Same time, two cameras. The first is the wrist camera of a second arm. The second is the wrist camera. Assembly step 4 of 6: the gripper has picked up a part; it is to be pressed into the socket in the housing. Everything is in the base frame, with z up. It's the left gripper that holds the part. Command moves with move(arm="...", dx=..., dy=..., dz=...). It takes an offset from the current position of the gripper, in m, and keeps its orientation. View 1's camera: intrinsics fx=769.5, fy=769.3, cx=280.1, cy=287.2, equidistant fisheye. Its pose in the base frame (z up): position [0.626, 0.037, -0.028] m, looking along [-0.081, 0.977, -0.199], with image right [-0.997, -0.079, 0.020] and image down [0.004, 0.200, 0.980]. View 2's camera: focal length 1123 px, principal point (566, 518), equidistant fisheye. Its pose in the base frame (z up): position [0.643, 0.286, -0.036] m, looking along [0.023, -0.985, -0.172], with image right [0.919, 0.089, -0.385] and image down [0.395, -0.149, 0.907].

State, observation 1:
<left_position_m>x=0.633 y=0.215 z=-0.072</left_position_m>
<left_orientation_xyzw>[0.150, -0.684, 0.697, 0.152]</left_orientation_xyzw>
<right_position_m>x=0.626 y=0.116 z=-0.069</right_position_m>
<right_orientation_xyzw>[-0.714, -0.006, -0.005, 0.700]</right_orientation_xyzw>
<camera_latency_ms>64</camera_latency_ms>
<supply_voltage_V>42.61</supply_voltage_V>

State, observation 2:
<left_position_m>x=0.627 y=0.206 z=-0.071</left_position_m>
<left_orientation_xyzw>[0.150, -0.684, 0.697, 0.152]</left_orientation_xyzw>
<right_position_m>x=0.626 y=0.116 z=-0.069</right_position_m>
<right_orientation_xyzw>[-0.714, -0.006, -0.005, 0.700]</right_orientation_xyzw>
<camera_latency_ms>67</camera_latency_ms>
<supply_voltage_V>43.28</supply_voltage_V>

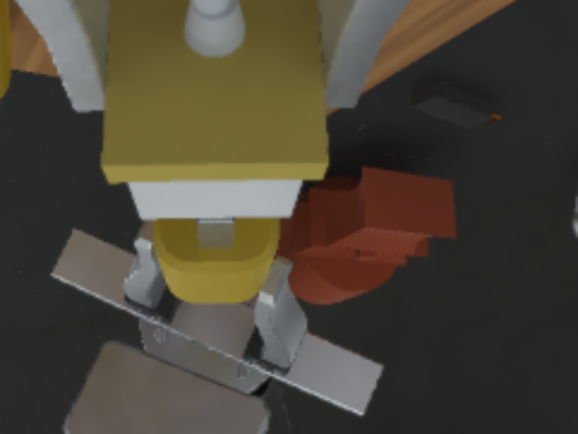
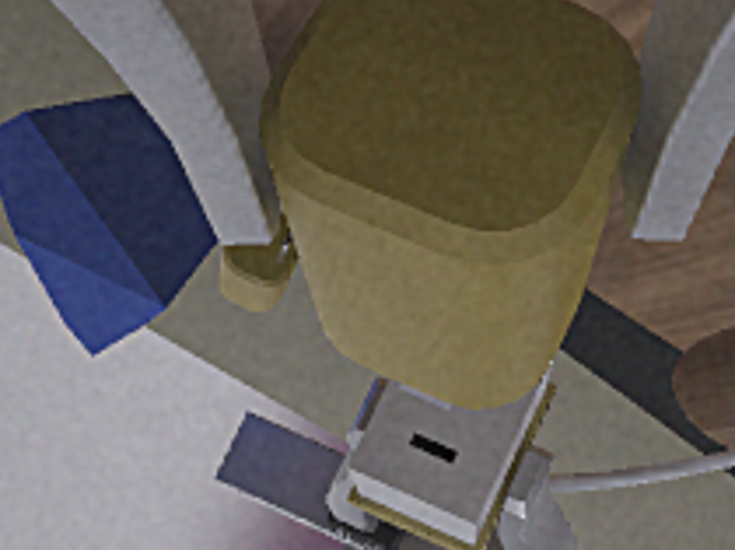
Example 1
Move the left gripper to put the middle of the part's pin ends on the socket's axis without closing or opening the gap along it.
move(arm="left", dx=0.000, dy=0.000, dz=0.000)
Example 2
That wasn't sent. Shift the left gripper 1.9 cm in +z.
move(arm="left", dx=0.000, dy=0.000, dz=0.019)
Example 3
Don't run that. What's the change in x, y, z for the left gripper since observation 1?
x=-0.006 y=-0.009 z=0.001
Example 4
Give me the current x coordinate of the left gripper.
0.627 m
